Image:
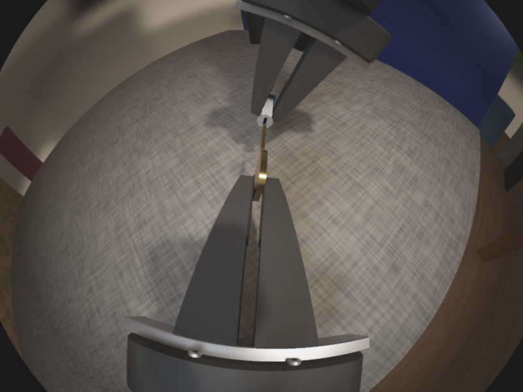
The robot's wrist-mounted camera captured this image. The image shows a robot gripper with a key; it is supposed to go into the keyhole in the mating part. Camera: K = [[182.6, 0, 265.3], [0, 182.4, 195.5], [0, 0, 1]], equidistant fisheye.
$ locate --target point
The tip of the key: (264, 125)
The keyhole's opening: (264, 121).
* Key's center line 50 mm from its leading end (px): (258, 186)
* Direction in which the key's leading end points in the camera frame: [0.05, -0.87, 0.48]
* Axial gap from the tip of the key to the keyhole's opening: 15 mm
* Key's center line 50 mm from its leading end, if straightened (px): (257, 179)
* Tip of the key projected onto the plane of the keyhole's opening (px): (265, 115)

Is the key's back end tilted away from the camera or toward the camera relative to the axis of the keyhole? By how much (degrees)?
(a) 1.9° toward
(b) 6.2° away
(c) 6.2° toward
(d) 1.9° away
b

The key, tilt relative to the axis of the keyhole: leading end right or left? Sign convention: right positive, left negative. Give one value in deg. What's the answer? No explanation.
-1.4

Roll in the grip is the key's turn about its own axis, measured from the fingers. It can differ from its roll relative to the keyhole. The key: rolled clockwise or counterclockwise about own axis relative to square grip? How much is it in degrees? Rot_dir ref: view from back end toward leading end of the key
Unclear from this view: probably between 38.0° clockwise and 3.0° clockwise. I'd look again from closer, or from another side.

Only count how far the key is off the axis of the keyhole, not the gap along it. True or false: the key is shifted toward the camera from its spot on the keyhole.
True

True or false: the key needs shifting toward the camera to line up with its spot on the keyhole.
False

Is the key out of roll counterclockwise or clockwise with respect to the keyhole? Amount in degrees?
Hard to tell from this view: somewhere between 12.0° clockwise and 23.0° counterclockwise. I'd look again from closer, or from another side.
